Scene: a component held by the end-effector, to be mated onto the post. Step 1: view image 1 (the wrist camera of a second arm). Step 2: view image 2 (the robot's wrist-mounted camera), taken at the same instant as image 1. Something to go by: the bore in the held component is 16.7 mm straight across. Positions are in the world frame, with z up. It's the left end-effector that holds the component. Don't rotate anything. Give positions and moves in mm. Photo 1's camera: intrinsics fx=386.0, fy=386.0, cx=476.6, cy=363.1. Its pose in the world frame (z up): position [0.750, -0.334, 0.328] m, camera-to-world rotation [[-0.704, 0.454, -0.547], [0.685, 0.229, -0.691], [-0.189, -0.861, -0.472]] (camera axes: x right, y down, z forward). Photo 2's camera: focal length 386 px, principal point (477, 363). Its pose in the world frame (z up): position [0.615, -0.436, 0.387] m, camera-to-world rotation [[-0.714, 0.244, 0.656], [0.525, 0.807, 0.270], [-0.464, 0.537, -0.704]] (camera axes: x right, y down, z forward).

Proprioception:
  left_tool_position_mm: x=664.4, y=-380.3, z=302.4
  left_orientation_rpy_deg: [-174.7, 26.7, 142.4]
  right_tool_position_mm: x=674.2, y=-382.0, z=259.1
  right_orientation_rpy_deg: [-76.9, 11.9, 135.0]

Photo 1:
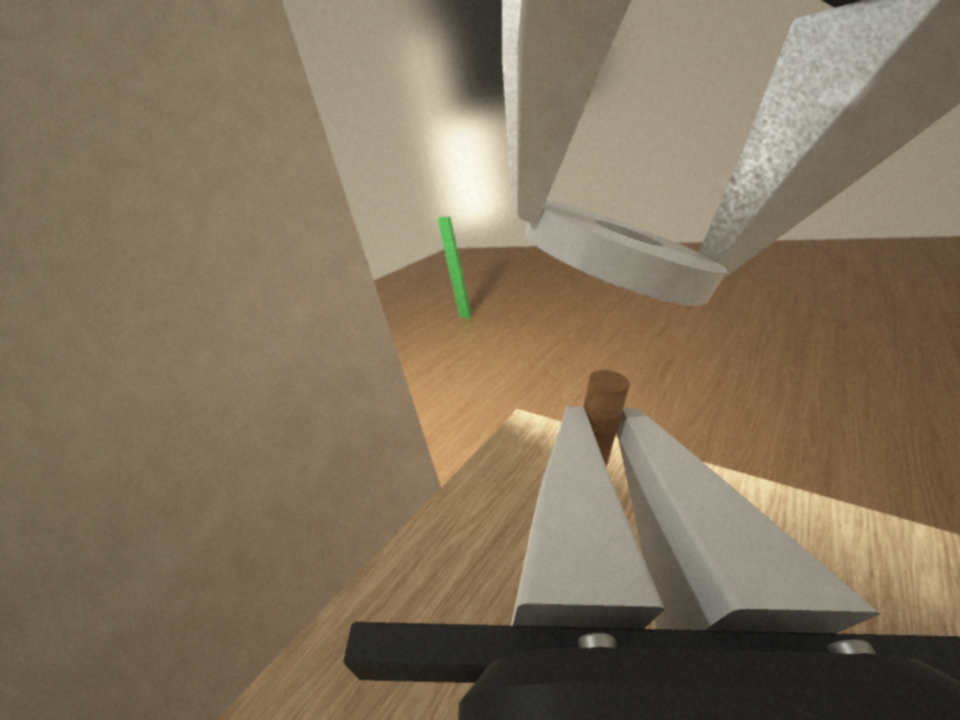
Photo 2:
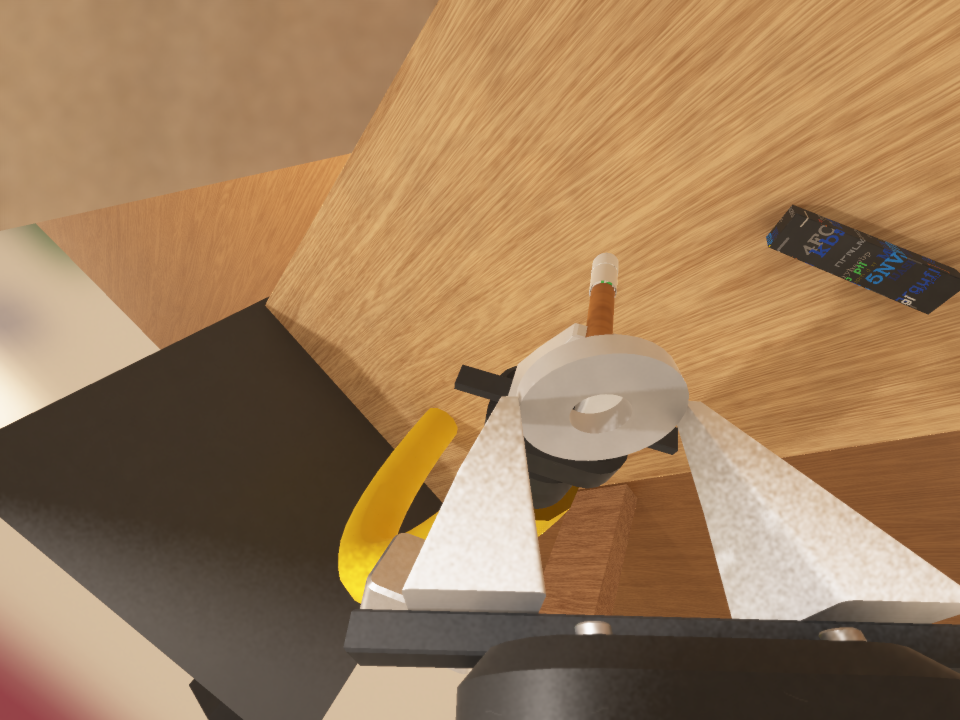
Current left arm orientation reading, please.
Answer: [-174.7, 26.7, 142.4]
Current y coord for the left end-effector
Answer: -380.3 mm
